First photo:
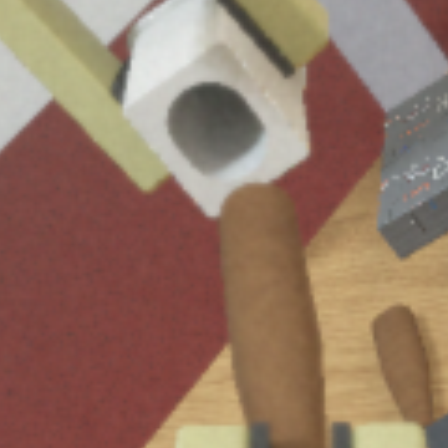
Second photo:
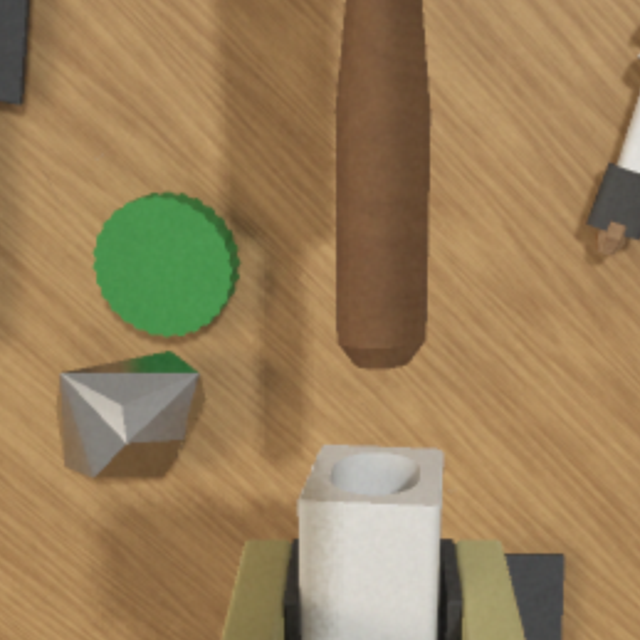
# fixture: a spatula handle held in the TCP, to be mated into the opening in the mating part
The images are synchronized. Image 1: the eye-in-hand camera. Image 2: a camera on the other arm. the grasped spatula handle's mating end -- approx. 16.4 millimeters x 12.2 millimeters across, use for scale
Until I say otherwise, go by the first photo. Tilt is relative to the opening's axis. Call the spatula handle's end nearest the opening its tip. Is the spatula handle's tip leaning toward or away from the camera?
It's leaning toward the camera.
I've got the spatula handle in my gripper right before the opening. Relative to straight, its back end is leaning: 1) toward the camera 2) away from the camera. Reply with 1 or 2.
2
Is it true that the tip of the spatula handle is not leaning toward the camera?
No
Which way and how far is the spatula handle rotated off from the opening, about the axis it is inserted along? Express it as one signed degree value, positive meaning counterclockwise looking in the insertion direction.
-35°
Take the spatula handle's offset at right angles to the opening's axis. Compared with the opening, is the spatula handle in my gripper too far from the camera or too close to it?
It's too far from the camera.
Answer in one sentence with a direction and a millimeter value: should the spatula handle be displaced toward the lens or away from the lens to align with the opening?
It should be displaced 8.3 mm toward the lens.
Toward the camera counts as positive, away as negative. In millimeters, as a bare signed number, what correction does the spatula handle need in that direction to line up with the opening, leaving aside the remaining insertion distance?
8.3
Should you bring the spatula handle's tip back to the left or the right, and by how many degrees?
The right, 3°
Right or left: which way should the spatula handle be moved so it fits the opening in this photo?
left
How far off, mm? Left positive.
-6.0 mm
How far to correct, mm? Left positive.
6.0 mm
